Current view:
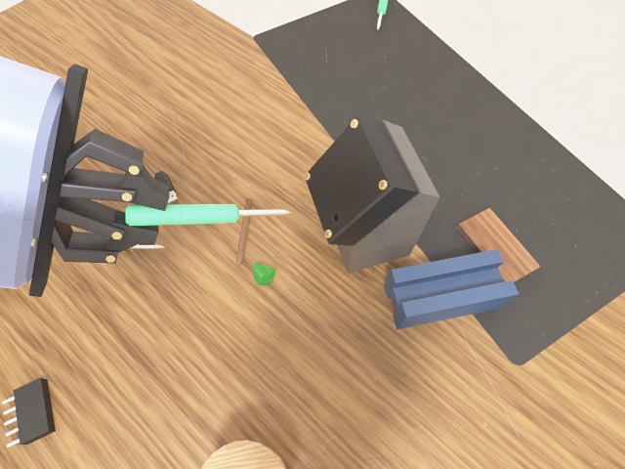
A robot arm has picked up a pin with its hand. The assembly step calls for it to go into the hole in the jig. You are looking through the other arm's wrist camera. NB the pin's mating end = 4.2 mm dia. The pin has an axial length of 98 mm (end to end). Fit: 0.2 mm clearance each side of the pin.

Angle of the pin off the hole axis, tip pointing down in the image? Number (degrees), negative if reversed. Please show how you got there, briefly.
Tip at (291, 212)
50 mm back along its center line: (215, 213)
If it were straight, that would be at (220, 203)
The difference has a component of 11.1 px down in the image
At about 1.72 px/mm, that's 11.1 / 1.72 = 6.5 mm
Its back end leans asin(6.5 / 50) = 7° that way, so its tip points up in the image
=> -7
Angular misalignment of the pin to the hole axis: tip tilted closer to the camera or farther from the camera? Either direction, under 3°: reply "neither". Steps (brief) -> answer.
Tip at (291, 212)
50 mm back along its center line: (215, 213)
If it were straight, that would be at (220, 203)
The difference has a component of 6.2 px farther from the camera
At about 0.76 px/mm, that's 6.2 / 0.76 = 8.2 mm
Its back end leans asin(8.2 / 50) = 9° that way, so its tip points closer to the camera
=> closer
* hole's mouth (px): (335, 217)
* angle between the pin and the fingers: 15°
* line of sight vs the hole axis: 48°
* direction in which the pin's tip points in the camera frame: [0.87, -0.04, 0.49]
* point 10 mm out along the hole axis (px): (325, 216)
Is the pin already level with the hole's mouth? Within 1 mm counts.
no
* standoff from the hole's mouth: 39.2 mm
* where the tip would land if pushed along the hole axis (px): (335, 217)
